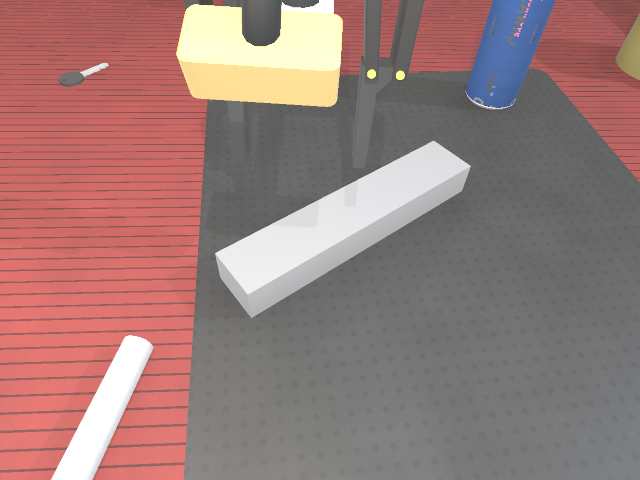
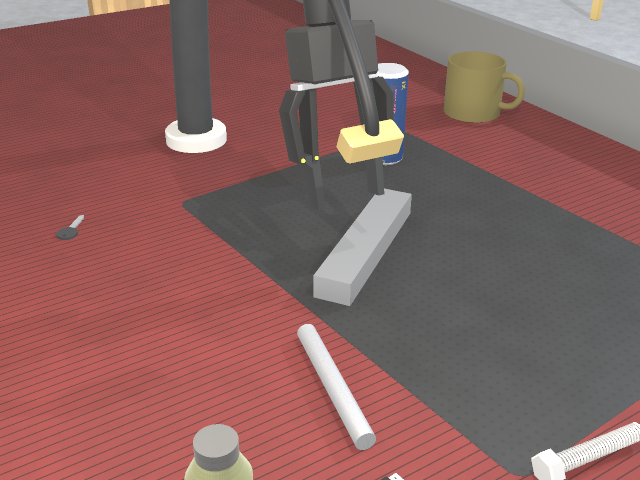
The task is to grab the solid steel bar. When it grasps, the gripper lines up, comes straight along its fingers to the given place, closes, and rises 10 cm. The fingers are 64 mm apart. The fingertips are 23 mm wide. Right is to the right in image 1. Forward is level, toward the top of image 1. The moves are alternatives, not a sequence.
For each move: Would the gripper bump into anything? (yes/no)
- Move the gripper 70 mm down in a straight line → yes
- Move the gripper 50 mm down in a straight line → no
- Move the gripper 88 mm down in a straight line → yes
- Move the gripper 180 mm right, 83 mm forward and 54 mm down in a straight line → no
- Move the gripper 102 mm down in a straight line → yes
